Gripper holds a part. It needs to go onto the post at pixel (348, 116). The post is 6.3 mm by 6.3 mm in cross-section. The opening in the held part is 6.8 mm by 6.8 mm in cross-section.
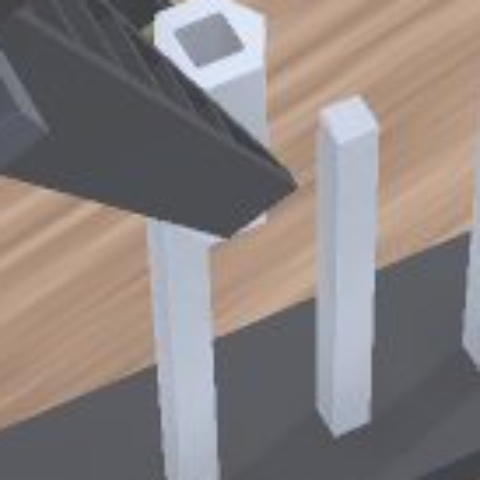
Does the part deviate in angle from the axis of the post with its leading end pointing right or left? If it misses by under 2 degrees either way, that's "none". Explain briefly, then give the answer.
Leading end at (215, 197)
30 mm back along its center line: (209, 52)
If it were straight, that would be at (209, 52)
The difference has a component of 0.0 px left
At about 8.23 px/mm, that's 0.0 / 8.23 = 0.0 mm
Its tail end leans asin(0.0 / 30) = 0° that way
Answer: none

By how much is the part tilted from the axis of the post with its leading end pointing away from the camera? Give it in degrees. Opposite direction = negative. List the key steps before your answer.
Leading end at (215, 197)
30 mm back along its center line: (209, 52)
If it were straight, that would be at (209, 52)
The difference has a component of 0.0 px towards the camera
At about 6.39 px/mm, that's 0.0 / 6.39 = 0.0 mm
Its tail end leans asin(0.0 / 30) = 0° that way
Answer: 0

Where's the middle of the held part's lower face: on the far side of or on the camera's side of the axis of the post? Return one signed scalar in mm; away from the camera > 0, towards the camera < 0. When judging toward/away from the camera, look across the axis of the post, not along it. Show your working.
Leading end at (215, 197), post at (348, 116)
Gap along the axis ≈ 1.9 mm
Pushed straight on, it lands at (216, 206)
Its miss has a component of 88.7 px towards the camera
Scale that way ≈ 6.04 px/mm
Offset = 88.7 / 6.04 = 14.7 mm
Answer: -14.7

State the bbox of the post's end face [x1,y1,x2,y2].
[321, 95, 375, 138]

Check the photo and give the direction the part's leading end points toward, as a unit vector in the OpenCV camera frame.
[-0.05, 0.55, 0.83]

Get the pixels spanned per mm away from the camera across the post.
5.9
